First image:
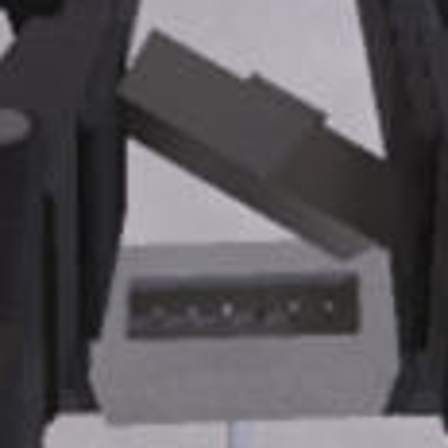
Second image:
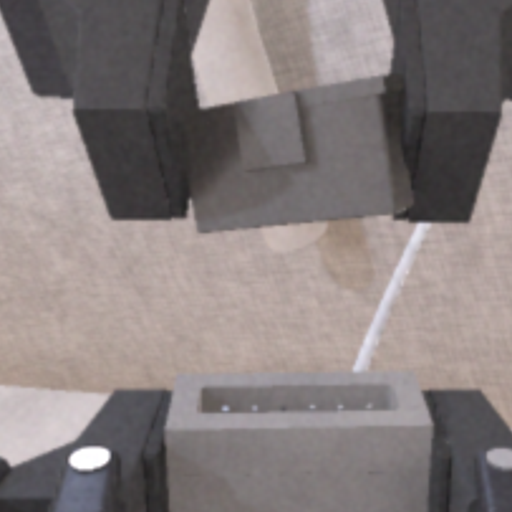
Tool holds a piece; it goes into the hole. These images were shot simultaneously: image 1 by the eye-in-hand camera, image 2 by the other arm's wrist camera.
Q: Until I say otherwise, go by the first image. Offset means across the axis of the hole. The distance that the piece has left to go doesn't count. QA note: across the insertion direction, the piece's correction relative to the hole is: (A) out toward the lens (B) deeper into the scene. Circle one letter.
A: A

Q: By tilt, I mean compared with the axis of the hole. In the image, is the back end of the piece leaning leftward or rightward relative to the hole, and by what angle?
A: Rightward, 9°

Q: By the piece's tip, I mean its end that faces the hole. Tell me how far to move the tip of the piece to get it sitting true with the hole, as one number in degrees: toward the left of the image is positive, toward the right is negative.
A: -9°

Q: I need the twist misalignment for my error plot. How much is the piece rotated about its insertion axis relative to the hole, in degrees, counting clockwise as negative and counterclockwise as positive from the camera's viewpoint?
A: -28°

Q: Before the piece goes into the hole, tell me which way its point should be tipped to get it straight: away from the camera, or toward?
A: Toward

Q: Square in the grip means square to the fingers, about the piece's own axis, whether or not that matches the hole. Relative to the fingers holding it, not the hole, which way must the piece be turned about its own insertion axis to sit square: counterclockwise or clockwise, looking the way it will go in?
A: Counterclockwise
